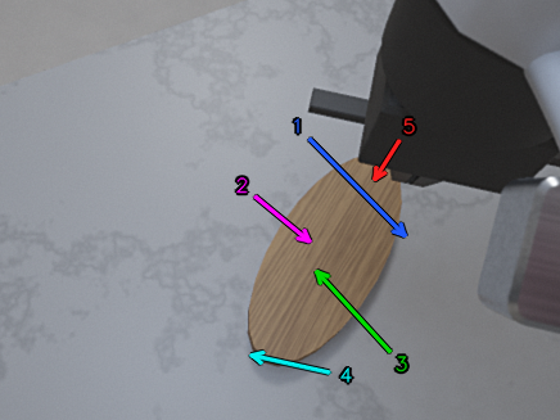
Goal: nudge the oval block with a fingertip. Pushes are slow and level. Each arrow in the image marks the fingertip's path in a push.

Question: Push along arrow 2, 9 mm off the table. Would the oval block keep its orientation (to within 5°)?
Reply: Yes.
